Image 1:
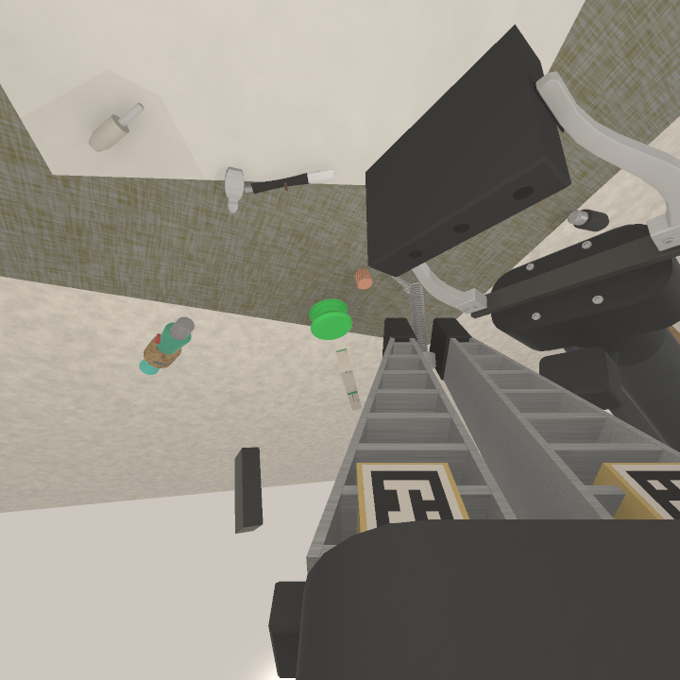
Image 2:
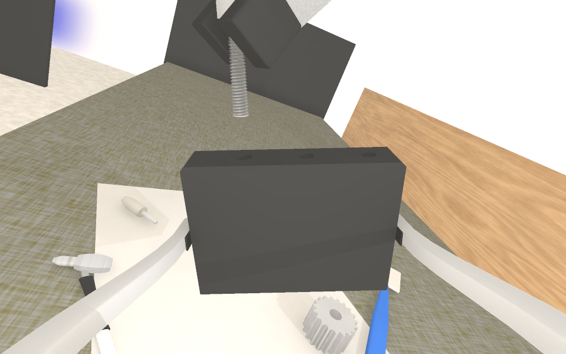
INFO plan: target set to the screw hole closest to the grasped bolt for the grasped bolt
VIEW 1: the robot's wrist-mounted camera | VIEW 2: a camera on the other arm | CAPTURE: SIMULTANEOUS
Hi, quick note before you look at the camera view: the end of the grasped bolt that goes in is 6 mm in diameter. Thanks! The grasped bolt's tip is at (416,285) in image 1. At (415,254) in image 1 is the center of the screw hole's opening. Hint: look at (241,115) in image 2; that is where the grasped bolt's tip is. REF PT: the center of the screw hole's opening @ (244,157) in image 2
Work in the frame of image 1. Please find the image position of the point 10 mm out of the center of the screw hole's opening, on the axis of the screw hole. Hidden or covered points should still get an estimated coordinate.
(416,273)
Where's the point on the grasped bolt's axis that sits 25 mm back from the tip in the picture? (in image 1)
(419,337)
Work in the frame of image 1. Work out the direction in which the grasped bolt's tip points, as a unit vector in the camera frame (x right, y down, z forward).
[0.00, -0.96, 0.30]
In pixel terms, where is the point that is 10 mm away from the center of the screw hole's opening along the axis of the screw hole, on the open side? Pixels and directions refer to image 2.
(242,132)
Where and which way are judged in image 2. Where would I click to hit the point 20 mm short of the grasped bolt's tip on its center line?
(237,58)
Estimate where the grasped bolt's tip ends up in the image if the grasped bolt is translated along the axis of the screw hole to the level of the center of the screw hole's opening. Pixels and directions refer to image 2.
(244,156)
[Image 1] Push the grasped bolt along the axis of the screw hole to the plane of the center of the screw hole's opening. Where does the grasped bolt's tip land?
(413,254)
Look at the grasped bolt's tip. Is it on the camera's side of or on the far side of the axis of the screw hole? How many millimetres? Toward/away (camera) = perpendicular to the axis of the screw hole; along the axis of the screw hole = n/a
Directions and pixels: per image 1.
Camera's side, 0.6 mm
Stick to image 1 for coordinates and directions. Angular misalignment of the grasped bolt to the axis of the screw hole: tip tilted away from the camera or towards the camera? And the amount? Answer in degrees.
Away, 1 degree
